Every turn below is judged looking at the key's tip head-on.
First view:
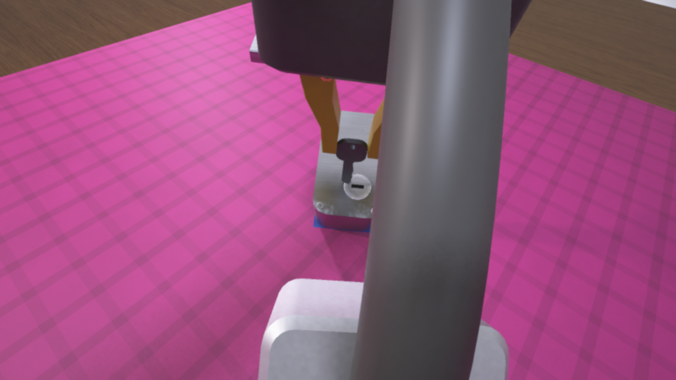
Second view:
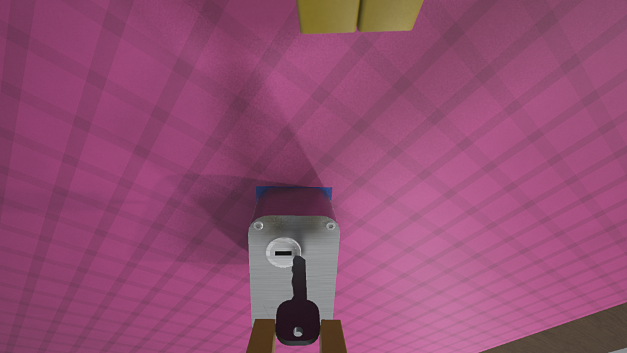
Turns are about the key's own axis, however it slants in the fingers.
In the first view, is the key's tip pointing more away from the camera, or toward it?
Away
